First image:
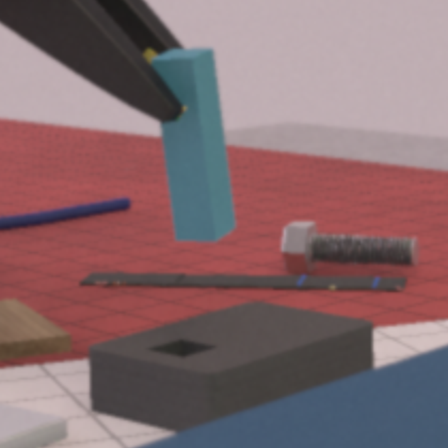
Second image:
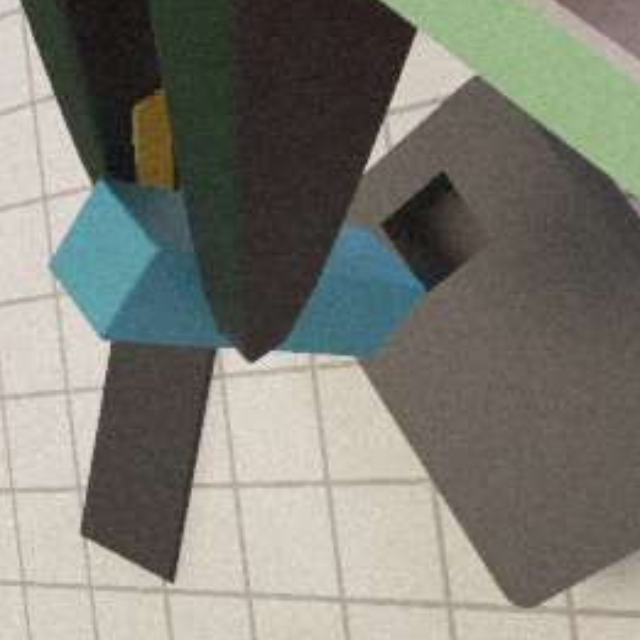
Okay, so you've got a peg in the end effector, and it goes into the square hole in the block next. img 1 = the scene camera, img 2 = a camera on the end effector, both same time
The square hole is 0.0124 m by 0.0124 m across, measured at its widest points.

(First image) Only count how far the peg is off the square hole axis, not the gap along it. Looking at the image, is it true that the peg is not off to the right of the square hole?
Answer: No
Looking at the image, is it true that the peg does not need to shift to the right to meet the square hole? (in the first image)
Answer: Yes
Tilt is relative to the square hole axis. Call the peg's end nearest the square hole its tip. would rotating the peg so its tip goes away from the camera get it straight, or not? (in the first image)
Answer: no
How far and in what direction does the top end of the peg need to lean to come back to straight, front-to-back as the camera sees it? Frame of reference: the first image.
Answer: 5.9° away from the camera
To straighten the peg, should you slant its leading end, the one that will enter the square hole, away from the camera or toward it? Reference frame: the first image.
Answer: toward
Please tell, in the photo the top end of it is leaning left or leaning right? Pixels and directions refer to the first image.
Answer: left
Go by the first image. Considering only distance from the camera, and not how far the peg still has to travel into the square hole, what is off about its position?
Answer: It is too far from the camera
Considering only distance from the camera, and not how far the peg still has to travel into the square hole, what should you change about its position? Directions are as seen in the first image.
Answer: Move it closer to the camera
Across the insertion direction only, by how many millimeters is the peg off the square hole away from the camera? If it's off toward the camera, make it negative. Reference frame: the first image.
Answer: +6.1 mm
